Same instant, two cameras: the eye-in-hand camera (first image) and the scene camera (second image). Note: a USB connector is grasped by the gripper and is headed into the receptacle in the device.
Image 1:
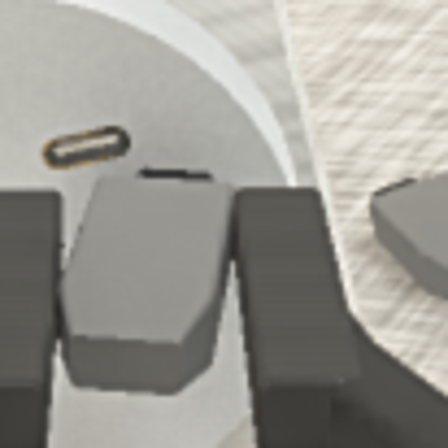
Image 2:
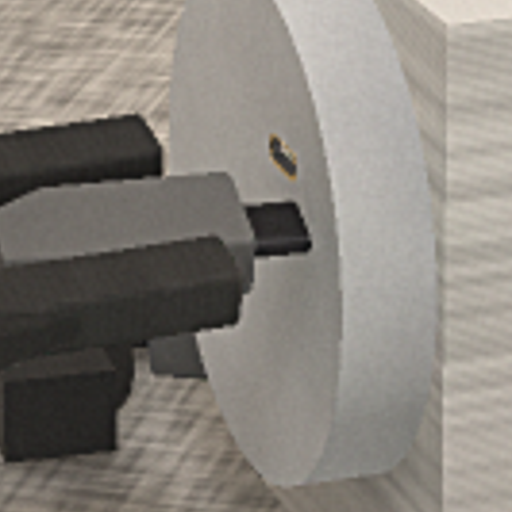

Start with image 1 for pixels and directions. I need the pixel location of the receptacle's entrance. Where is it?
[85, 148]
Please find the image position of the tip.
[175, 179]
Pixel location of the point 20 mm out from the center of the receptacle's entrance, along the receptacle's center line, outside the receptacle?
[68, 239]
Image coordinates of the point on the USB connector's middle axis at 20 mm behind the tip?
[148, 279]
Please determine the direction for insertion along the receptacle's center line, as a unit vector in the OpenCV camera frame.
[0.05, -0.47, 0.88]
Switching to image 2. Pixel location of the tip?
[302, 226]
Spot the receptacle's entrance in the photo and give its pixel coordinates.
[283, 157]
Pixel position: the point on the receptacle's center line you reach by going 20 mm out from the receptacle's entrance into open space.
[111, 177]
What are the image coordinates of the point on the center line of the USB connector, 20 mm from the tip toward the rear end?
[125, 243]
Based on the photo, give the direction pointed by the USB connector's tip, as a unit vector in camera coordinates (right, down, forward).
[0.97, -0.09, 0.22]
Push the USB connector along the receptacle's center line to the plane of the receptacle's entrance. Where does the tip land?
[307, 226]
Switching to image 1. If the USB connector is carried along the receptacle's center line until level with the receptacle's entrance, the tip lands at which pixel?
[175, 177]
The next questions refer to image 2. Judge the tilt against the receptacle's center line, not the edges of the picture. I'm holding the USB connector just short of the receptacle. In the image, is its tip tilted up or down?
Down
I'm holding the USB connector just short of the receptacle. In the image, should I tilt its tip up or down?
Up
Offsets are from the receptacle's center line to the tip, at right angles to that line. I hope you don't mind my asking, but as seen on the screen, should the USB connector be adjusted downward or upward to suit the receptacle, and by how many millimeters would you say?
Upward, 8.0 mm
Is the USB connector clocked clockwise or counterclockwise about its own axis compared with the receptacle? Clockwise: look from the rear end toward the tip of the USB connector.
Clockwise
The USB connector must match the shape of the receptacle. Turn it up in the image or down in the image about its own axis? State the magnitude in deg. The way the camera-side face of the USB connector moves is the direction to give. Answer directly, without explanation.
Up, 15°
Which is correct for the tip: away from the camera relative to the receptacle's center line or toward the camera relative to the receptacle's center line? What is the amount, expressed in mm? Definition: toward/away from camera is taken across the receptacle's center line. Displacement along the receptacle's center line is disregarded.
Toward, 5.5 mm
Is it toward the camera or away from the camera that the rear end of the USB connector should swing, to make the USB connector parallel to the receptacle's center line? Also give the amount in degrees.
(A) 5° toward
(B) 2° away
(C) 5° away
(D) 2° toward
A
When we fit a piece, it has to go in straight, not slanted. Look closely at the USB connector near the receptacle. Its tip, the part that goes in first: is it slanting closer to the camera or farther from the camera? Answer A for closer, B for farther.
A
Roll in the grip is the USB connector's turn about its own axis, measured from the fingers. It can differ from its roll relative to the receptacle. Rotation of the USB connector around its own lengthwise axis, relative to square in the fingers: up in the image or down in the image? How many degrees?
0°
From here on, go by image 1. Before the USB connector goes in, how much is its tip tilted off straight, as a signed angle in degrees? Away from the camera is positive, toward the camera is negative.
-2°
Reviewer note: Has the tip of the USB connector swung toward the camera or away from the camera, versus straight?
The tip has swung 2° toward the camera.
